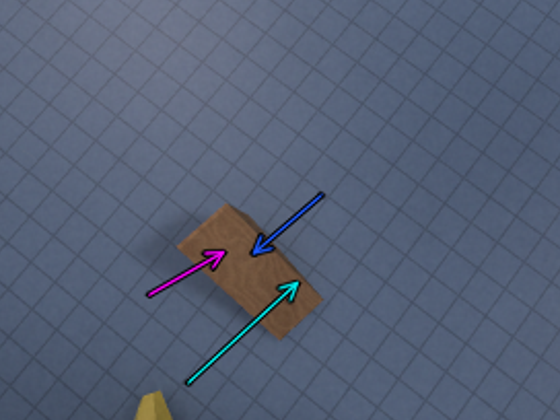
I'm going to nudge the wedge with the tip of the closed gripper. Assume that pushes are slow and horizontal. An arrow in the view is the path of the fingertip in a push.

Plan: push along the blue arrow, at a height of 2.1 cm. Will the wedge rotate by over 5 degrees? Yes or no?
No
